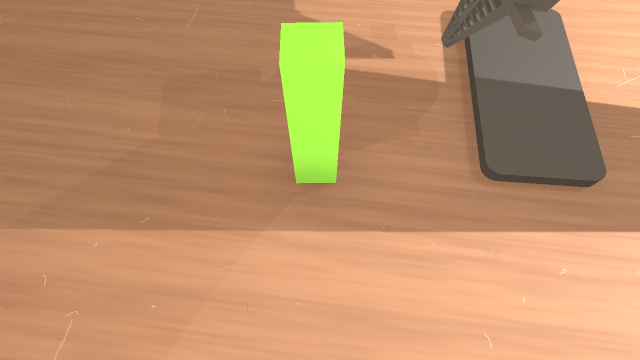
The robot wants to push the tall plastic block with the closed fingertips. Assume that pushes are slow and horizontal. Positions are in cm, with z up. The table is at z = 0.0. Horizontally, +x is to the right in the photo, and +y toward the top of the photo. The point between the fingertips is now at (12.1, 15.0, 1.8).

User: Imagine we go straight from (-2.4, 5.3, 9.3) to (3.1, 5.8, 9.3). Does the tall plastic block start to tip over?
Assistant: Yes
